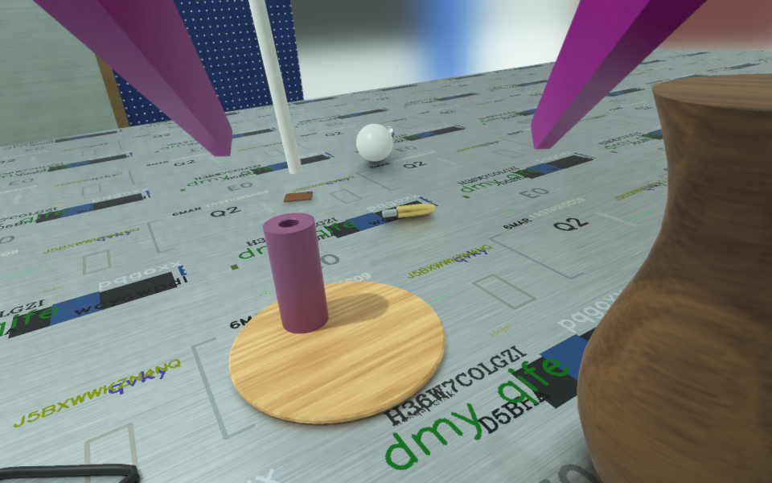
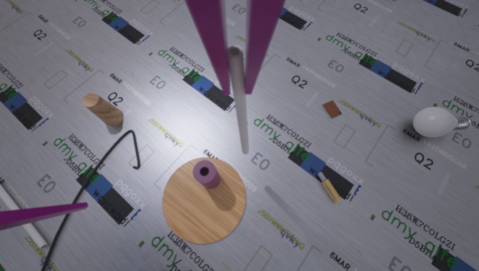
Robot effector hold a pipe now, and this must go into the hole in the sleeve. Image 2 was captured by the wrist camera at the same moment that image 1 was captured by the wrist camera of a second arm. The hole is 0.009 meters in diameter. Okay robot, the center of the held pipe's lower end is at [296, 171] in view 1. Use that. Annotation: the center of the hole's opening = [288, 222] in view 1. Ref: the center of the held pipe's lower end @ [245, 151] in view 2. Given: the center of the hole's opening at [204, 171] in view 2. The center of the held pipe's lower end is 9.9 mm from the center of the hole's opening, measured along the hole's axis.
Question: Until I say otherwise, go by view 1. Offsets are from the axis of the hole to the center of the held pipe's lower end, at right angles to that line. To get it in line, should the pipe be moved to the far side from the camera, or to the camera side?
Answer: To the camera side, 43.6 mm.
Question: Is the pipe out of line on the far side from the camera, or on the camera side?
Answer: On the far side from the camera, 43.6 mm.
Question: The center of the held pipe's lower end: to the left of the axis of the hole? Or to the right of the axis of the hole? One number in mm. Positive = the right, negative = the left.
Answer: 7.2
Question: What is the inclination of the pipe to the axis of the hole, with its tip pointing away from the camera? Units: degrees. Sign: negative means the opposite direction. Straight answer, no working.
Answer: 1
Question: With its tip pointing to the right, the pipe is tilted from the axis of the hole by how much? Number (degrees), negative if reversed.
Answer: 4
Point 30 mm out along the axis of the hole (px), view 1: [277, 156]
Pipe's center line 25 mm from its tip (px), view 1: [285, 123]
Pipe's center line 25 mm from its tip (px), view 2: [244, 141]
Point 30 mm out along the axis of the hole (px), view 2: [198, 164]
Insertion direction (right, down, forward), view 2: [0.01, 0.35, 0.94]
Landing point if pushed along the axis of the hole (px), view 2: [245, 153]
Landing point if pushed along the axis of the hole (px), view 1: [298, 189]
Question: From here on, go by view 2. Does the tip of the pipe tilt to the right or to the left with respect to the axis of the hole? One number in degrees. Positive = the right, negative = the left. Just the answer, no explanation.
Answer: 3
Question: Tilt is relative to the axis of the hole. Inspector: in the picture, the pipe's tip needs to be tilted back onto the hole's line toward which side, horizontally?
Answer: Left
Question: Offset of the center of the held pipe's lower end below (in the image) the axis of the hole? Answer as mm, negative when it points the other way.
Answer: -17.8
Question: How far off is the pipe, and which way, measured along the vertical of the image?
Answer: 17.8 mm toward the top
